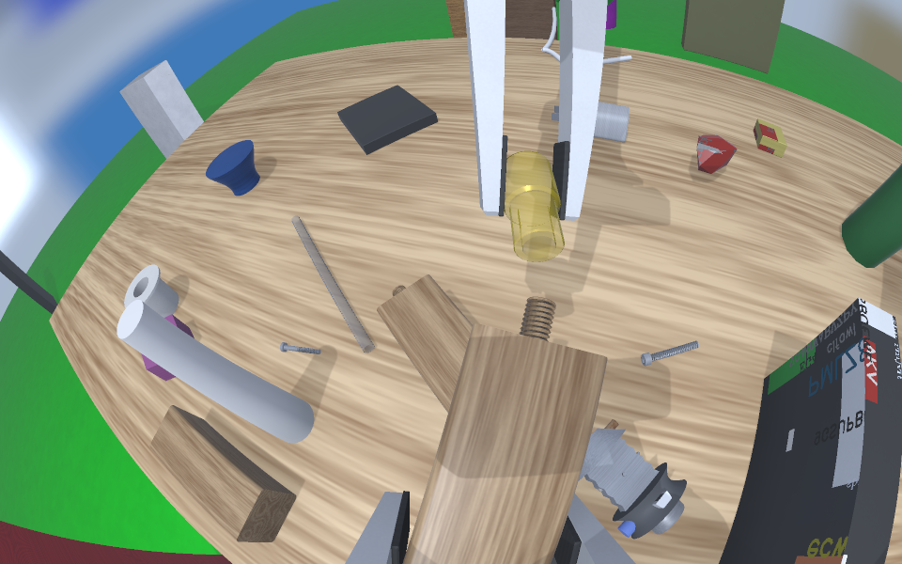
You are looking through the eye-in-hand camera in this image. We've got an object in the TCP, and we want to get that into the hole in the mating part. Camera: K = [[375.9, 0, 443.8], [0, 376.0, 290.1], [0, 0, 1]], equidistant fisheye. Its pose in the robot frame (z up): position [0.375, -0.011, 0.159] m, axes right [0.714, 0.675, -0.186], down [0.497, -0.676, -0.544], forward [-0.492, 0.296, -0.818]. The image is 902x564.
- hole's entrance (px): (539, 247)
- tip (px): (541, 301)
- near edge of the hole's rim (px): (537, 236)
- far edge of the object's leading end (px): (543, 306)
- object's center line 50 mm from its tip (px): (491, 494)
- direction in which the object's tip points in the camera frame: [0.28, -0.92, 0.28]
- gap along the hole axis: 12.1 mm
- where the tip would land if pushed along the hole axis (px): (536, 264)
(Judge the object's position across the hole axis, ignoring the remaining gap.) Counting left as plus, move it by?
-1.5 mm
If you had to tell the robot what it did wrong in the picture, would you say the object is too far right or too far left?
I'd say it's too far left.
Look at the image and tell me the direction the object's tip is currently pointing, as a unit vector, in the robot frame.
[-0.40, 0.89, 0.22]
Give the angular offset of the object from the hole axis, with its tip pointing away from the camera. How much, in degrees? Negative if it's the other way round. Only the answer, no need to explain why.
-11
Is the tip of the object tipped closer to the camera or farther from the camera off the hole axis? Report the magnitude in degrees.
closer, 11 deg
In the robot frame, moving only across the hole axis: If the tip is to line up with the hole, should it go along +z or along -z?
+z
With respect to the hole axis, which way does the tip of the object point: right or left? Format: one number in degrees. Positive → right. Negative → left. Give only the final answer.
19
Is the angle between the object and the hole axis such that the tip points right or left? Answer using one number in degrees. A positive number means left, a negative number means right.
-19
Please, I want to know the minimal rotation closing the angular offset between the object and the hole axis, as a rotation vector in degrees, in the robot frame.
[-9, -9, 17]
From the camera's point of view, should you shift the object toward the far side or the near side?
The near side
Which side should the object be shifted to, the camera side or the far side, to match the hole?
The camera side, 7.2 mm.
